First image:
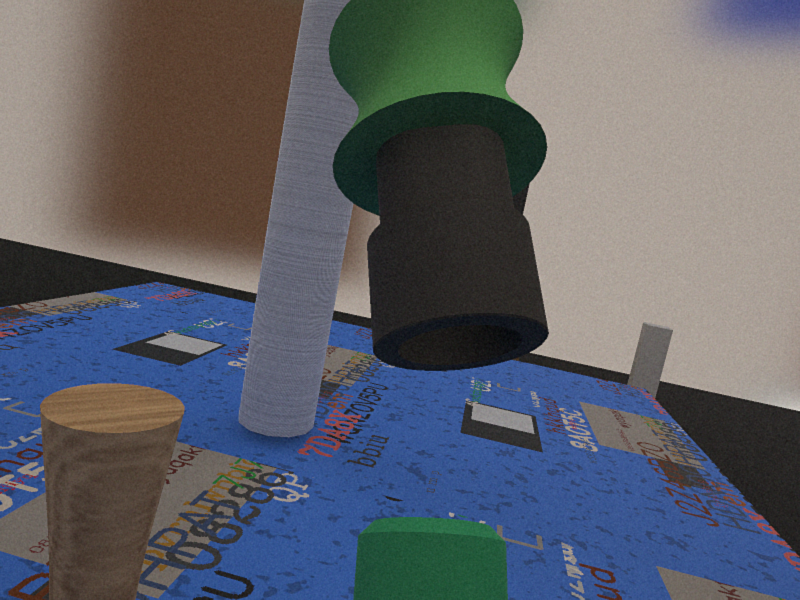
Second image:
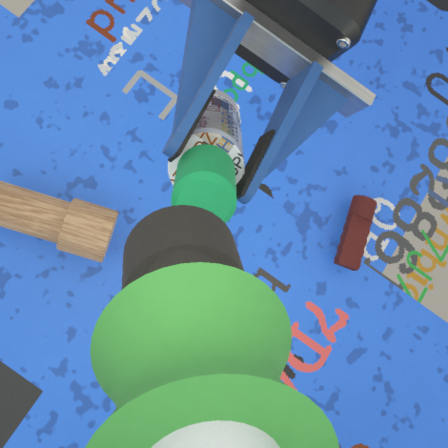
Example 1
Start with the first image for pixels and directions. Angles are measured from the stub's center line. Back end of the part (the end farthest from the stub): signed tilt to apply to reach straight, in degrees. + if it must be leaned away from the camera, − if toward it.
5°
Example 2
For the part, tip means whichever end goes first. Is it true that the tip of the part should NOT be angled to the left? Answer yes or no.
no
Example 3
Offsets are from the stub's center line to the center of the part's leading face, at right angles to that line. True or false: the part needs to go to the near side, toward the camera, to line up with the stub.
True
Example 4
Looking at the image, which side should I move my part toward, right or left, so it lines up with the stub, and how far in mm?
Left, 4 mm
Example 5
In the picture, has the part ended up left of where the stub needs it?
No
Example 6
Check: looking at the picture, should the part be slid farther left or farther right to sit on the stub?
Farther left
